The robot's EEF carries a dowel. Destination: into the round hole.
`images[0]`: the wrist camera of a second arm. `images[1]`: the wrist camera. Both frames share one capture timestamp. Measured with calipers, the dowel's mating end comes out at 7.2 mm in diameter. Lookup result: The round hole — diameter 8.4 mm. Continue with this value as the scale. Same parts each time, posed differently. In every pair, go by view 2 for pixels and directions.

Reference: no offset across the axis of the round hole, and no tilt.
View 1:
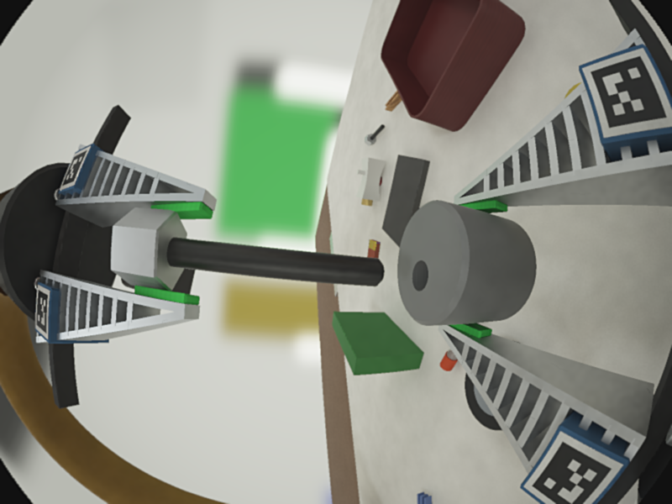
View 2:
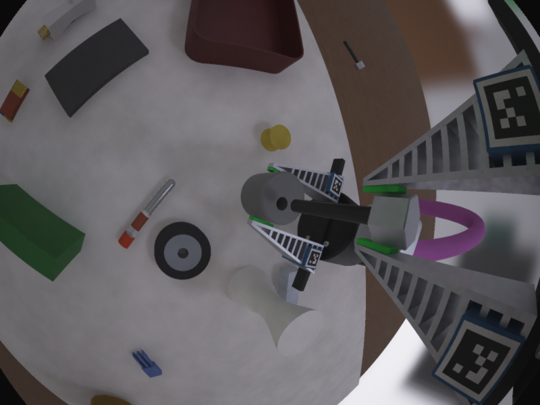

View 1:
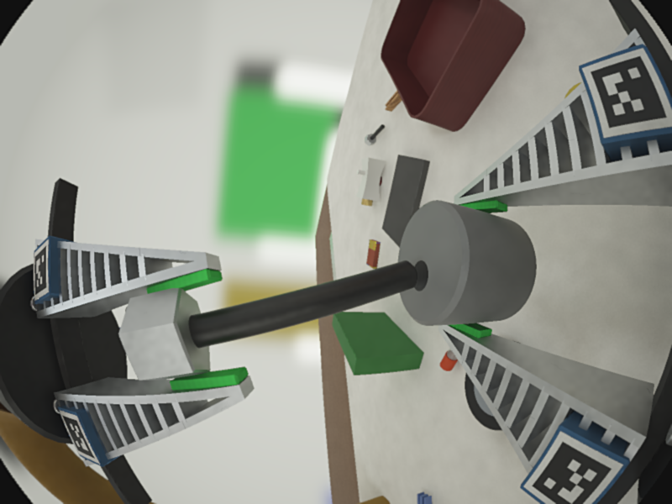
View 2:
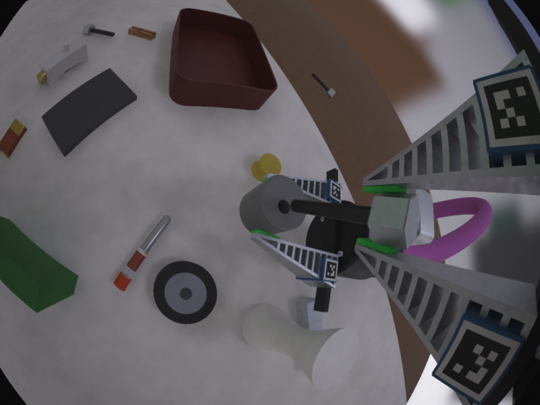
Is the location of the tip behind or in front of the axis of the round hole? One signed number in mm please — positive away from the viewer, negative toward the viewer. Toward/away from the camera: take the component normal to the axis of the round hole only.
3.3
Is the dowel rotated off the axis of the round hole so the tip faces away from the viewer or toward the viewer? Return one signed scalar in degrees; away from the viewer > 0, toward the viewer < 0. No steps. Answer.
6.3
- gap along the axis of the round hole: 4.6 mm
